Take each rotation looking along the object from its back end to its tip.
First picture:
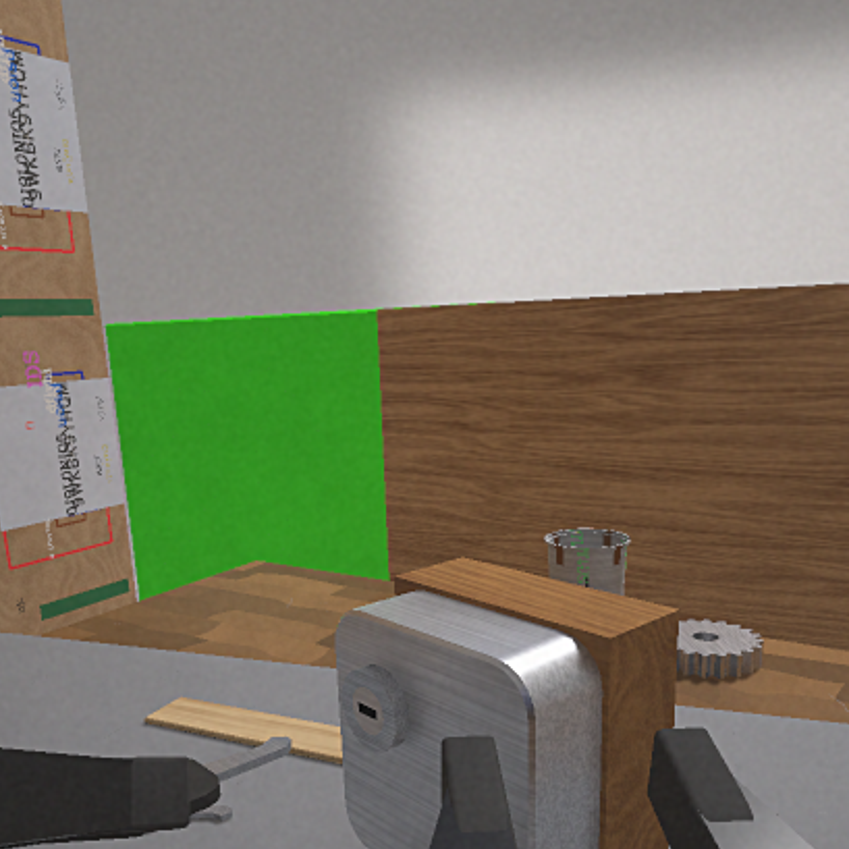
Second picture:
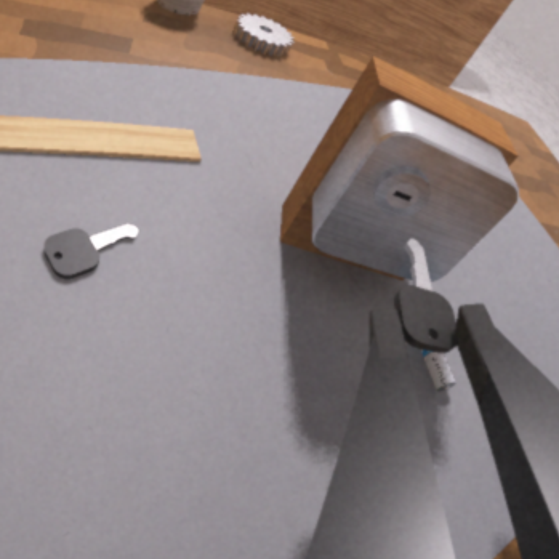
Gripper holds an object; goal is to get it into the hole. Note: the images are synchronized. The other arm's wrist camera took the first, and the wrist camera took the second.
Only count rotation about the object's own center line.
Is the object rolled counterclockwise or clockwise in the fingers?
Clockwise
